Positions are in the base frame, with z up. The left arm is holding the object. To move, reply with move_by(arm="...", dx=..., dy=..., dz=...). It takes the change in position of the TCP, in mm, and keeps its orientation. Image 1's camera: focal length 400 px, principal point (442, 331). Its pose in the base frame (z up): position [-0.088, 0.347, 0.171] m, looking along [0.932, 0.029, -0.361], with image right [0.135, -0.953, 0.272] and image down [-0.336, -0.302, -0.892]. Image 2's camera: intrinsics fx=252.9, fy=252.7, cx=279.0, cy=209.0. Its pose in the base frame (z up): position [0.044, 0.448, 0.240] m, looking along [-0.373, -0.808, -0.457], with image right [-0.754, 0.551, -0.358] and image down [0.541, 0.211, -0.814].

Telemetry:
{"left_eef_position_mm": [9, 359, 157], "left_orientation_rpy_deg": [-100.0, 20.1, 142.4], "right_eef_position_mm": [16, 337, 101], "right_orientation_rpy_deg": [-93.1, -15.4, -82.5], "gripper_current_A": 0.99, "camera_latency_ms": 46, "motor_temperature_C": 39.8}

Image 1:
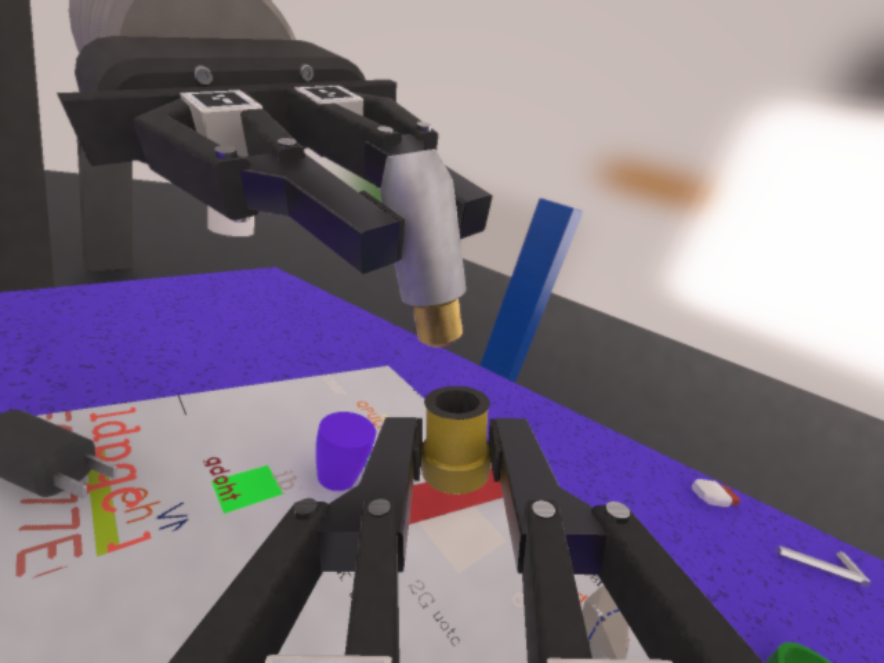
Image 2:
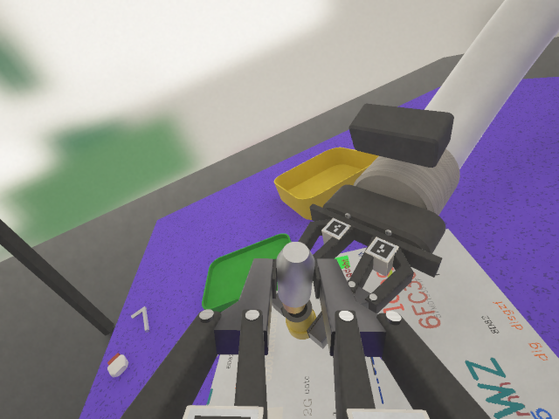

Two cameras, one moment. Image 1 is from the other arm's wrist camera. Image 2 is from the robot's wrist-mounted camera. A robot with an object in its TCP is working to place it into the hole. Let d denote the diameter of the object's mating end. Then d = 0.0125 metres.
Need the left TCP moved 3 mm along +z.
move_by(arm="left", dx=0, dy=0, dz=3)
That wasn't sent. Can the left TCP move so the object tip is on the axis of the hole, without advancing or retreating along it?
move_by(arm="left", dx=-4, dy=-5, dz=1)
